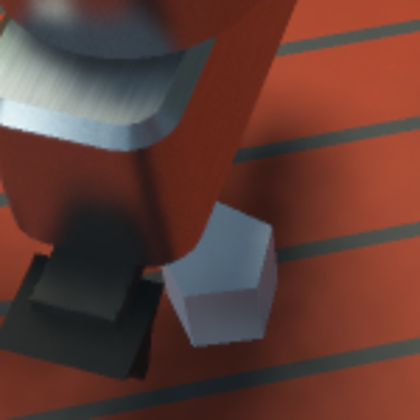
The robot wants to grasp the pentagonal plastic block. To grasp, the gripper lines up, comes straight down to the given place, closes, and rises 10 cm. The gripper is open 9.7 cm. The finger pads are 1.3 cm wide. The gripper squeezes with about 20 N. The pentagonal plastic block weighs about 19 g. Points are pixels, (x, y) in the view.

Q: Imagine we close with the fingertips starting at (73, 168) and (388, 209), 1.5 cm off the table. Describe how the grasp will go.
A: The fingers miss it, and close on air.
